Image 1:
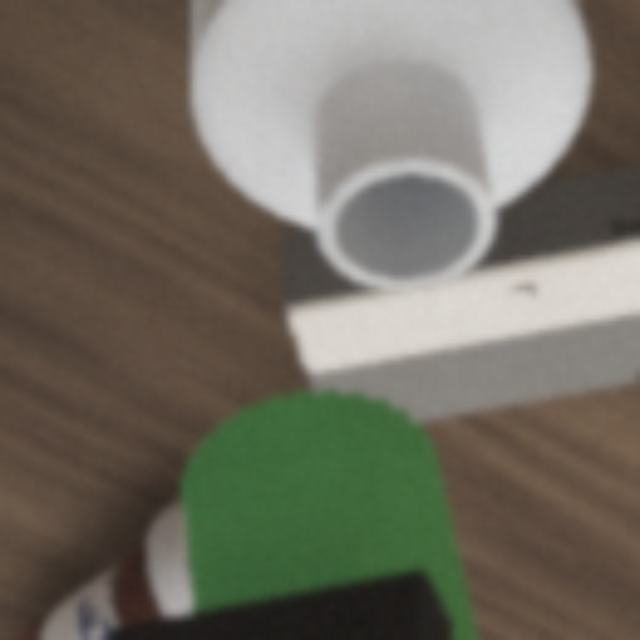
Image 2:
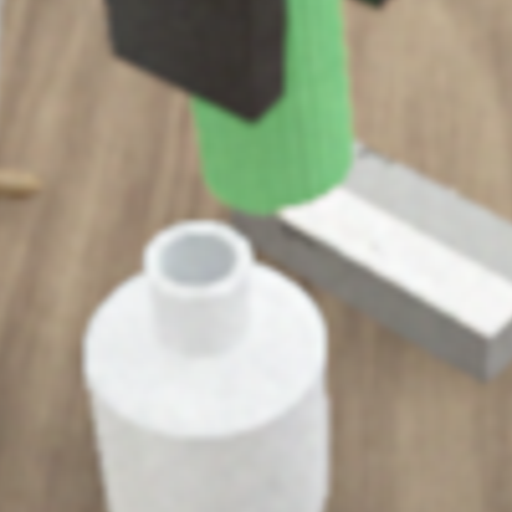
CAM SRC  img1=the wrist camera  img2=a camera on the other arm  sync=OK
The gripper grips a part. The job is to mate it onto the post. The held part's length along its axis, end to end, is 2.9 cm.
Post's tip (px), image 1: x=407, y=228
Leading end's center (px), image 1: x=310, y=479
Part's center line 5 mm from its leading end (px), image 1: x=319, y=535
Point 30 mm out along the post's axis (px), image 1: x=444, y=557
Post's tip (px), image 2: x=197, y=259
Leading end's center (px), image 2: x=278, y=164
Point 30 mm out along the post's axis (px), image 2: x=181, y=69
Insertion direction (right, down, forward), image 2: [0.03, 0.66, 0.75]
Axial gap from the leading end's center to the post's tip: 17 mm
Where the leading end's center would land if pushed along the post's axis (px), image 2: x=281, y=268
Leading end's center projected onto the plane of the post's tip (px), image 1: x=301, y=303

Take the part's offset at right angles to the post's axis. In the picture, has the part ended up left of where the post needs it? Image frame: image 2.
No

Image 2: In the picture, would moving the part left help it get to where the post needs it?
Yes

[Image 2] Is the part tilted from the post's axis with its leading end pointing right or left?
Right

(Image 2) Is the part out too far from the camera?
No

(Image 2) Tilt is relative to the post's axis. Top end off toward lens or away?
away

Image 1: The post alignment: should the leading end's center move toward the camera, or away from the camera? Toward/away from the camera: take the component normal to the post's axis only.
Toward
